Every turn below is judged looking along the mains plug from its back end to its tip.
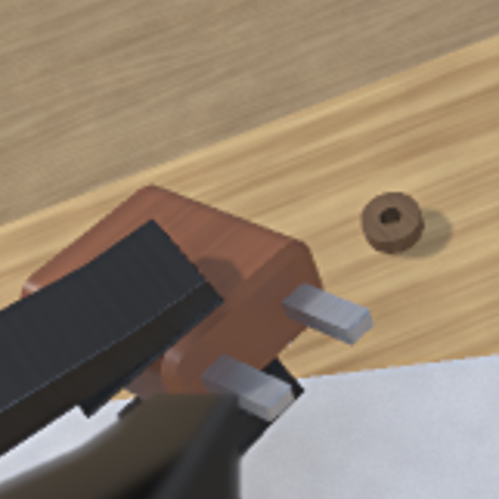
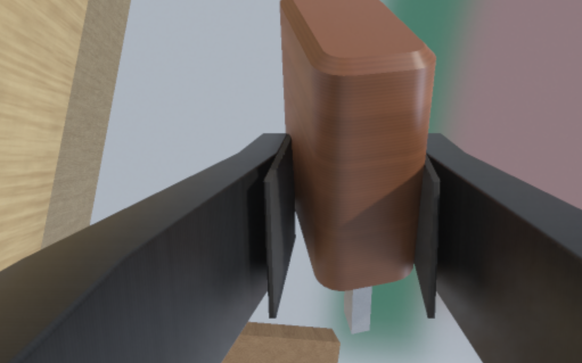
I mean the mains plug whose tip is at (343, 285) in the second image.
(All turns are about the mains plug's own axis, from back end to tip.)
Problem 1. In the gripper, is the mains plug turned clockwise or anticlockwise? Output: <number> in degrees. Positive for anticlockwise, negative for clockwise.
16
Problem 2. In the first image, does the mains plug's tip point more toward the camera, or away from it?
Toward
